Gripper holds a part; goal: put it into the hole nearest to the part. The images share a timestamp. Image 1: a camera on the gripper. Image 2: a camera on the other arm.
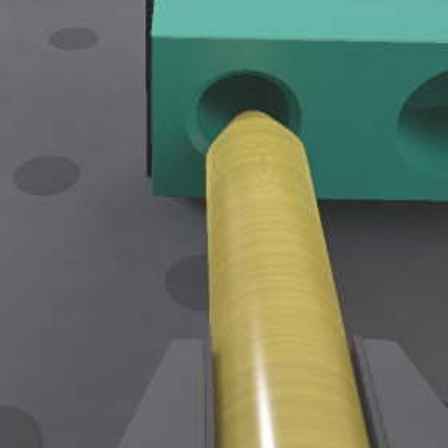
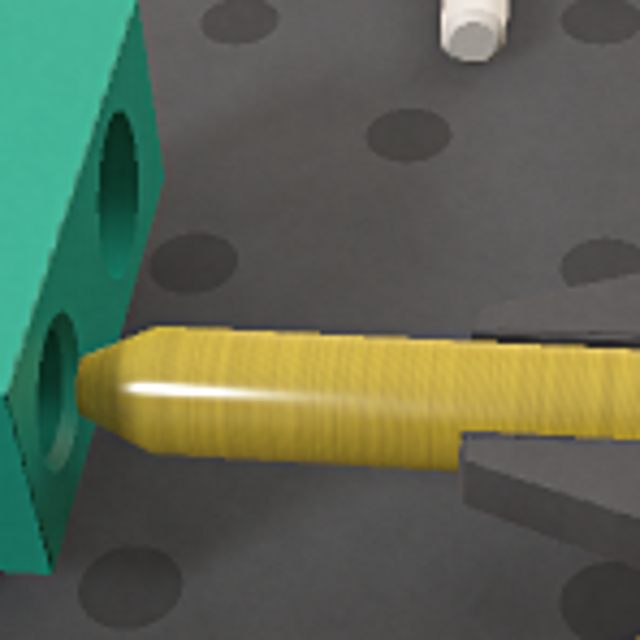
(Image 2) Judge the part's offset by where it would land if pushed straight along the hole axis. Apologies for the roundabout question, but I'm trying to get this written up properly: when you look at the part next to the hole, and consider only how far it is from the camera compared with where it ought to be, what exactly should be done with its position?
Move it closer to the camera

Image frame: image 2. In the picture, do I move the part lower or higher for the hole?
Move it lower in the picture.
